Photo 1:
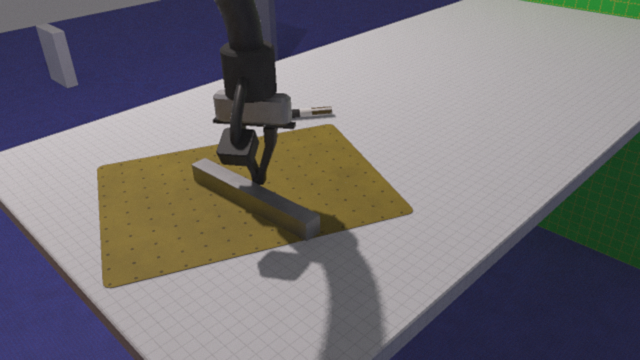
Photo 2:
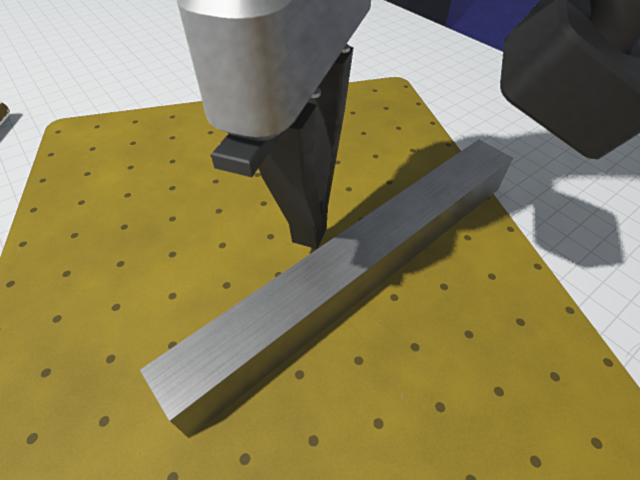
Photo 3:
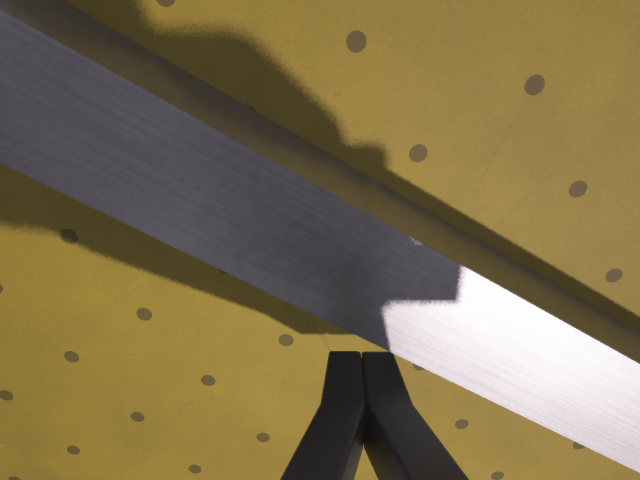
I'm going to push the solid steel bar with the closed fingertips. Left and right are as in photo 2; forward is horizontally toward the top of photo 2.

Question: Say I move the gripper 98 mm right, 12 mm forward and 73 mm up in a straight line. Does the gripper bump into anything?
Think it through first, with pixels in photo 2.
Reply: Path of the gripper's tip: (309, 235) to (534, 103)
Height above the table: 17 mm to 90 mm
After 13 mm, a finger hits the solid steel bar at (337, 235).
Answer: Yes.
